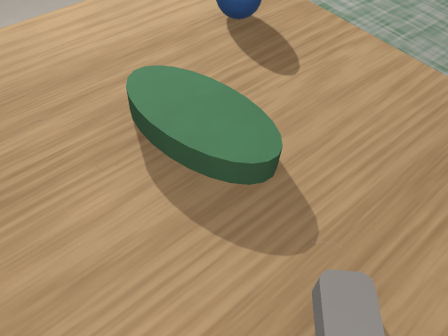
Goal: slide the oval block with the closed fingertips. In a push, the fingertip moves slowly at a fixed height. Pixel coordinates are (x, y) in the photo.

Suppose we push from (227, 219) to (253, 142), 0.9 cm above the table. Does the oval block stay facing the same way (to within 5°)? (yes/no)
no
